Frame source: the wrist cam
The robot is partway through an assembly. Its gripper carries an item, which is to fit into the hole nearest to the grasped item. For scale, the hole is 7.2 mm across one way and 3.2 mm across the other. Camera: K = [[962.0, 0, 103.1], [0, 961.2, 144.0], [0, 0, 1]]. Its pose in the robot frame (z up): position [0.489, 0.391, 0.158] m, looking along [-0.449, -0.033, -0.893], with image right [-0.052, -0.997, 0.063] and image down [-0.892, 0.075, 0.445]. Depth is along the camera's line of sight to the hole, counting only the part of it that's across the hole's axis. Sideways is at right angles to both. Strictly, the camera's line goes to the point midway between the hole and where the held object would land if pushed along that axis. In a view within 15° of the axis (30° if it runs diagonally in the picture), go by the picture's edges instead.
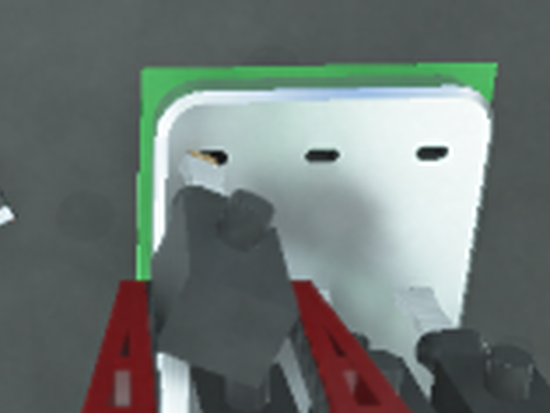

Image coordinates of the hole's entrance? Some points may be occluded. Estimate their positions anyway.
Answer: [211, 158]

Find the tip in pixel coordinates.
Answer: [201, 159]

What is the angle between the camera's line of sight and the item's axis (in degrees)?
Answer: 22.4 deg

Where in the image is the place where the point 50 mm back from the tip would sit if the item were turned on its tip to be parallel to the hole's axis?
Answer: [247, 276]

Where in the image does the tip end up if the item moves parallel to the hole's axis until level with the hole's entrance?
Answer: [200, 158]

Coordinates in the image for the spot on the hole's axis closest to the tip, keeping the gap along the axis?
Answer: [211, 159]

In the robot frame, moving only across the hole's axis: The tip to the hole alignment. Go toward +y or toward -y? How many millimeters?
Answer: -y, 2 mm

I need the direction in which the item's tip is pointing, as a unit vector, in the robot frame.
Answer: [-0.10, -0.10, -0.99]

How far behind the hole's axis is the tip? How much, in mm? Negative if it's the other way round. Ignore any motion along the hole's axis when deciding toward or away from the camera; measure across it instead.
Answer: -1

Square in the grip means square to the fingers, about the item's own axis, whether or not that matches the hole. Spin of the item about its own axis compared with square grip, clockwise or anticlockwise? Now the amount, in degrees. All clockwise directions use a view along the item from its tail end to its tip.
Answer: Unclear from this view: somewhere between 26.0 deg clockwise and 3.0 deg anticlockwise. A closer look or another angle would help.

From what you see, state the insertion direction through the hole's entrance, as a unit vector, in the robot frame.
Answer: [-0.07, 0.00, -1.00]

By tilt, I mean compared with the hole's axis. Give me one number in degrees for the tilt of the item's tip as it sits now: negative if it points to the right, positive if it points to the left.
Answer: -5.2°

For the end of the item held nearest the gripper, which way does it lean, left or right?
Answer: left

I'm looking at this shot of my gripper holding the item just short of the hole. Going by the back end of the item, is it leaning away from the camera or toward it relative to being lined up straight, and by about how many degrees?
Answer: Toward the camera, 3.2°

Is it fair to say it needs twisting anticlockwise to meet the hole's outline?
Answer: Yes

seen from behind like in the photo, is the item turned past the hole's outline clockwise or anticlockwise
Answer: clockwise

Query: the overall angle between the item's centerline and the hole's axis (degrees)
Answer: 6.1 deg
